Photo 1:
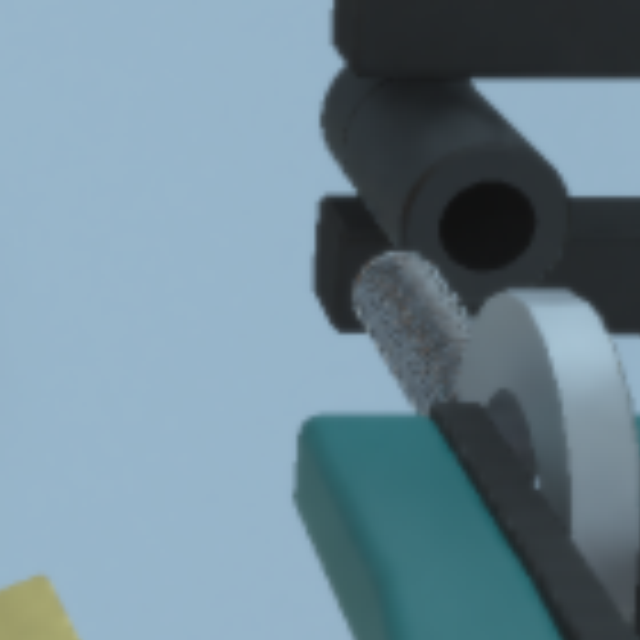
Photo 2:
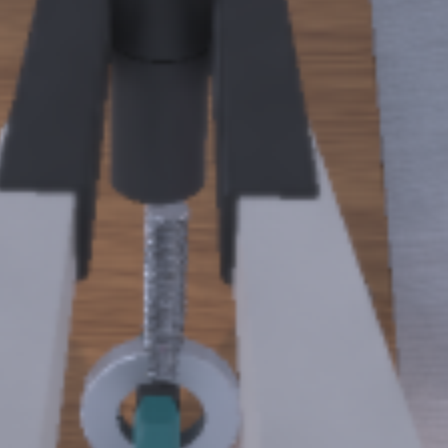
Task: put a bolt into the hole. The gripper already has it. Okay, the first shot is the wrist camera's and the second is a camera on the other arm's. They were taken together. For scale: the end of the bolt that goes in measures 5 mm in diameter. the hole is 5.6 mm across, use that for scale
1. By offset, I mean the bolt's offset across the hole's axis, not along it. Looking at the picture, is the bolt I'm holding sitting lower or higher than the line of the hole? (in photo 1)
lower

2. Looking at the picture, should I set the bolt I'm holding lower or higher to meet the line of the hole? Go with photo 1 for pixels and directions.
higher

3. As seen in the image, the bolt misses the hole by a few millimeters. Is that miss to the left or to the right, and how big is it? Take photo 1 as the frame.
To the left, 6.9 mm

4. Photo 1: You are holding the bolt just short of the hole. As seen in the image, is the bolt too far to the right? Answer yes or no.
No

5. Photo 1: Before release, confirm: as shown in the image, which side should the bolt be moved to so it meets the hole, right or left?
Right
